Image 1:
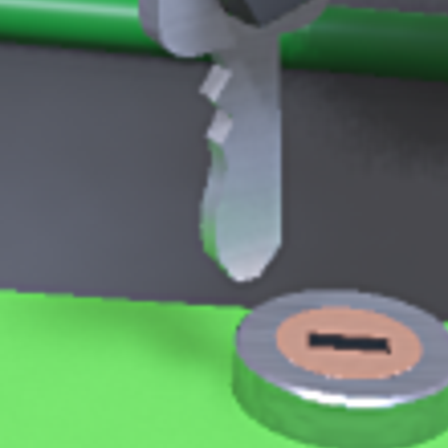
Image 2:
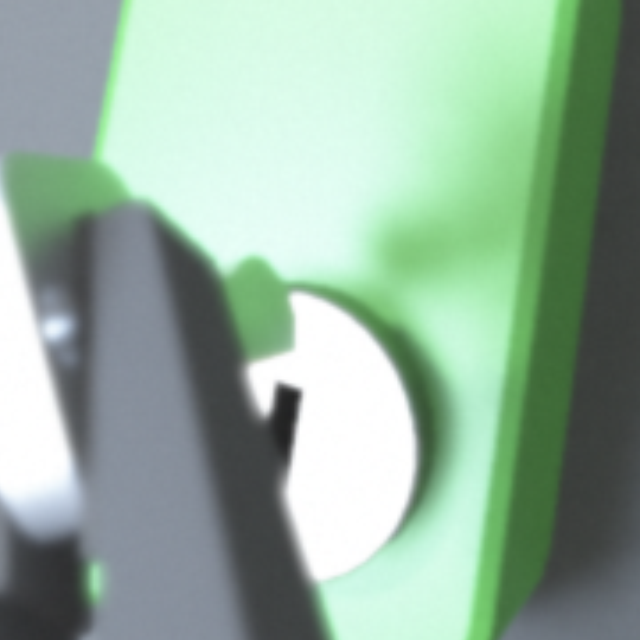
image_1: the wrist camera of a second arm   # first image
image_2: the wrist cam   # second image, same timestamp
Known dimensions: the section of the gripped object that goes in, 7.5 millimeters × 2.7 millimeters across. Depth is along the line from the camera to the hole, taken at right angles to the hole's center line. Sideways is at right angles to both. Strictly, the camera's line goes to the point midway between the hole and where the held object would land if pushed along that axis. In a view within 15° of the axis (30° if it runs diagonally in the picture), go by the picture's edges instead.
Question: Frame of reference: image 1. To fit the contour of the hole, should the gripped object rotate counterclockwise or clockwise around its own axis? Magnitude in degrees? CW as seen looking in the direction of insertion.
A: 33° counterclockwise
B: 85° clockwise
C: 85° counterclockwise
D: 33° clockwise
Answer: D

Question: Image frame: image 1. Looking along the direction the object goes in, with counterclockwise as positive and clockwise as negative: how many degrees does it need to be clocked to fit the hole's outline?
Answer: -33°

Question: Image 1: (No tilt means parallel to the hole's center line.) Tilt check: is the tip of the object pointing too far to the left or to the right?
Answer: right

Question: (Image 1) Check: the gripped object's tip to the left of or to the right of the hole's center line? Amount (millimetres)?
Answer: Left, 10 mm
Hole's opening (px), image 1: (348, 343)
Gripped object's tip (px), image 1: (240, 273)
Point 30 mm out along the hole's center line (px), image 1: (368, 68)
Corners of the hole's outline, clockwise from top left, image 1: (306, 332), (389, 338), (390, 353), (306, 347)
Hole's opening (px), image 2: (281, 432)
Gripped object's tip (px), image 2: (277, 304)
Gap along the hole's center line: 7 mm
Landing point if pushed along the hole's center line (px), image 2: (306, 296)
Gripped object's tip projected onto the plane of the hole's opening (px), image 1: (236, 333)

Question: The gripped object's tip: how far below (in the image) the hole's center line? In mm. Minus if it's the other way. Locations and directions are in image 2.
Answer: -8

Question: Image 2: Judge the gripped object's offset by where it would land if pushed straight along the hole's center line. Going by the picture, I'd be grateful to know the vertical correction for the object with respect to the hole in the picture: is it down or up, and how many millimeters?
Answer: Down, 8 mm
